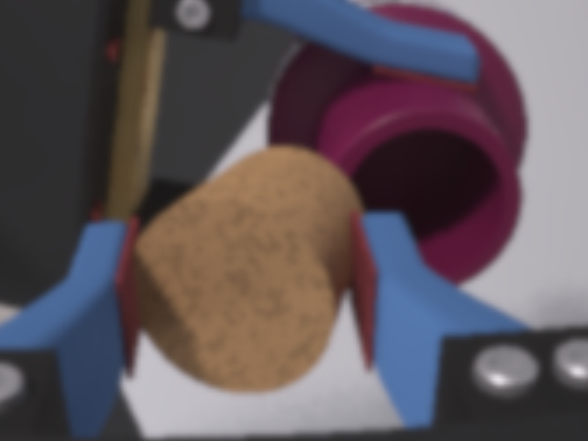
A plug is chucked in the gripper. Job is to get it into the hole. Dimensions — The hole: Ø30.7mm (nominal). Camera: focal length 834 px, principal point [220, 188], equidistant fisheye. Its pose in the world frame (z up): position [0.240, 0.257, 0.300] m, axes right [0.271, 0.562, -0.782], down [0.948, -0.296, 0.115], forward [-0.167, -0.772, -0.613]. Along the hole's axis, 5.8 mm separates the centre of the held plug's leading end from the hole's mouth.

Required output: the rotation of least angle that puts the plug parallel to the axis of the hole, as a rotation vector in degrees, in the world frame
[-12, 10, 1]
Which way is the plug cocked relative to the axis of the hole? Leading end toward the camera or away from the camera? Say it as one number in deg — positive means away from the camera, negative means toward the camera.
5
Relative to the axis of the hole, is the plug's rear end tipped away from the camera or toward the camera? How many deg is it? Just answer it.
5 degrees toward
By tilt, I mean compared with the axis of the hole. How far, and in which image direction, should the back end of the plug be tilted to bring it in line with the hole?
15° to the right
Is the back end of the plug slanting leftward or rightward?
It slants leftward.
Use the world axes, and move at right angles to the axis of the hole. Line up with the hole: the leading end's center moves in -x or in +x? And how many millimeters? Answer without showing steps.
6.9 mm +x
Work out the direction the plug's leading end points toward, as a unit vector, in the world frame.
[-0.37, -0.39, -0.84]
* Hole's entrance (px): [425, 207]
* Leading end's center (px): [286, 222]
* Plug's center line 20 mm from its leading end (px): [252, 269]
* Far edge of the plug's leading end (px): [299, 293]
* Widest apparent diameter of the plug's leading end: 157 px
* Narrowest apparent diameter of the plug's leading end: 140 px
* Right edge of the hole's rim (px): [505, 192]
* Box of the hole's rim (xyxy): [342, 128, 504, 280]
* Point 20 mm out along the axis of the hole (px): [443, 256]
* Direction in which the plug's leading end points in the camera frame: [0.34, -0.33, 0.88]
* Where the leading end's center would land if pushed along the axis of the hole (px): [287, 209]
